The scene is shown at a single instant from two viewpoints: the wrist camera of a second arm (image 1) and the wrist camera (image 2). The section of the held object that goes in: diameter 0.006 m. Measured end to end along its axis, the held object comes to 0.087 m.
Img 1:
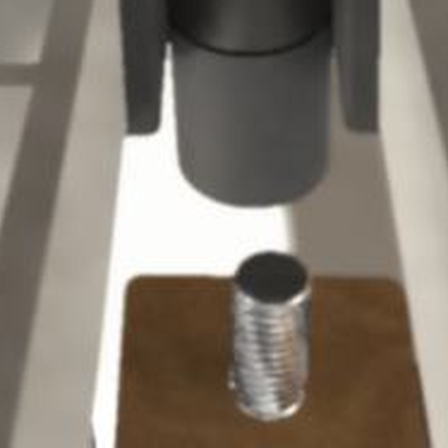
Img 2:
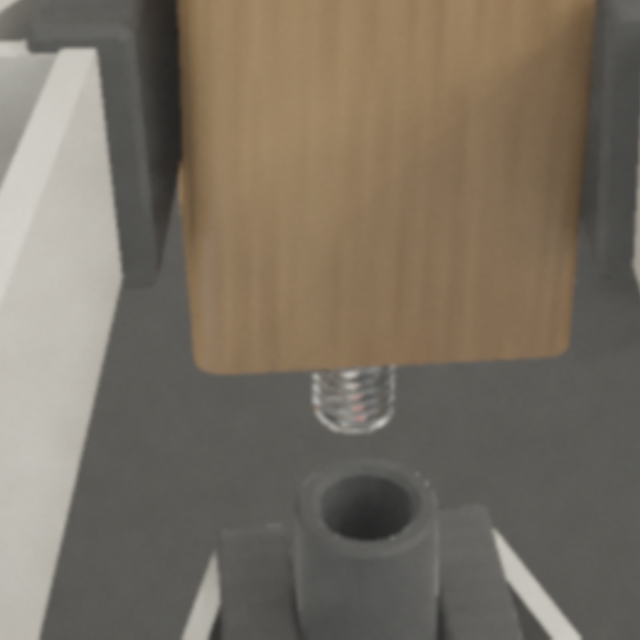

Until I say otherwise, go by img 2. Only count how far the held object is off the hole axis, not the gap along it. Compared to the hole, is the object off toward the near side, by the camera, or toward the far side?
Toward the near side, 1.9 mm.
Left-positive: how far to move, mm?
-0.9 mm
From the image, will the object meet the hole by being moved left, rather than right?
No
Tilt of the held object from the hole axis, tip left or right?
left
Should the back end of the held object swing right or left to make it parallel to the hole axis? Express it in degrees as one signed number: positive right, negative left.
-2.4
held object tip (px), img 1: (272, 276)
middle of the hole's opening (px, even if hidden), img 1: (253, 157)
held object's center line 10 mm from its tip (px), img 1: (268, 365)
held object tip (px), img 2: (353, 409)
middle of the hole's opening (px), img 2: (366, 502)
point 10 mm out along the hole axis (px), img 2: (365, 397)
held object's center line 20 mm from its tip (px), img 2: (361, 173)
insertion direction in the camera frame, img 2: [0.04, 0.91, 0.42]
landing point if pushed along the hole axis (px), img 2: (354, 519)
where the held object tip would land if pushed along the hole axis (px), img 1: (270, 174)
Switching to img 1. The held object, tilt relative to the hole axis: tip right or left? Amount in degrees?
2.4 deg right
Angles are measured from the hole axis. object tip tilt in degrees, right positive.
2.4
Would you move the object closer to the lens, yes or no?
No
